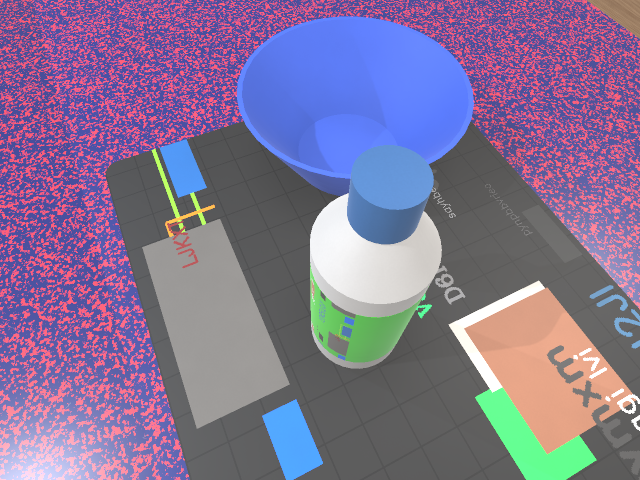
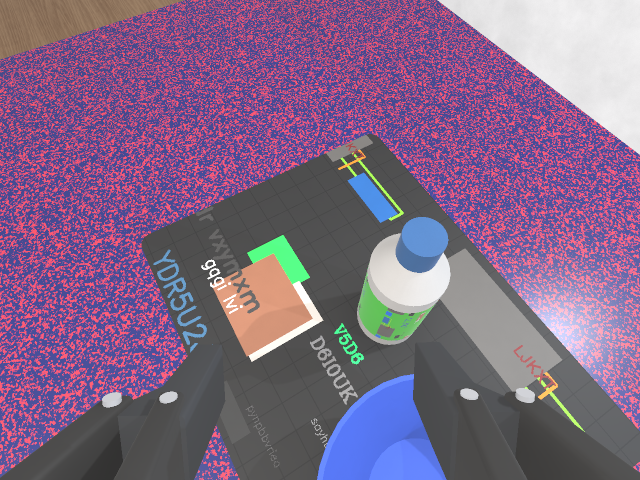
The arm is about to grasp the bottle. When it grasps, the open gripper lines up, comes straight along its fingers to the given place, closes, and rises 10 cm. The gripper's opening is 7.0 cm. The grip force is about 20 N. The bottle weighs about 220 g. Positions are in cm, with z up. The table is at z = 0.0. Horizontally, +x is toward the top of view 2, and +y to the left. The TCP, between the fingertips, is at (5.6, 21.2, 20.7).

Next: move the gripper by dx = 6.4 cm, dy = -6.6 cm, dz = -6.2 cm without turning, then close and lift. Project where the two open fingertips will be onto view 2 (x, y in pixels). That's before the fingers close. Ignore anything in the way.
(372, 278) and (491, 277)

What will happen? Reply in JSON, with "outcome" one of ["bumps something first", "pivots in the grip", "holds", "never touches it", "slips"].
{"outcome": "never touches it"}

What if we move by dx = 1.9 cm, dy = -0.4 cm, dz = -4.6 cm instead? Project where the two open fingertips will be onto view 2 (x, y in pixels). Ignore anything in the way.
(256, 349) and (397, 348)

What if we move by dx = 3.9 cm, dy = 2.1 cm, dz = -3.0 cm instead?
(202, 300) and (347, 298)

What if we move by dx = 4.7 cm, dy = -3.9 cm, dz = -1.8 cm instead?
(327, 275) and (477, 273)

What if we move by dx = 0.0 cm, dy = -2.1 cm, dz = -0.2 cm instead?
(281, 374) and (469, 372)

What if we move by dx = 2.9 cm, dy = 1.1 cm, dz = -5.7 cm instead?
(232, 336) and (364, 335)

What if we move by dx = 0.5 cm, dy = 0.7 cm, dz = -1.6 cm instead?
(217, 367) and (388, 365)

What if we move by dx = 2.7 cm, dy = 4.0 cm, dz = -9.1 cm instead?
(194, 355) and (310, 353)
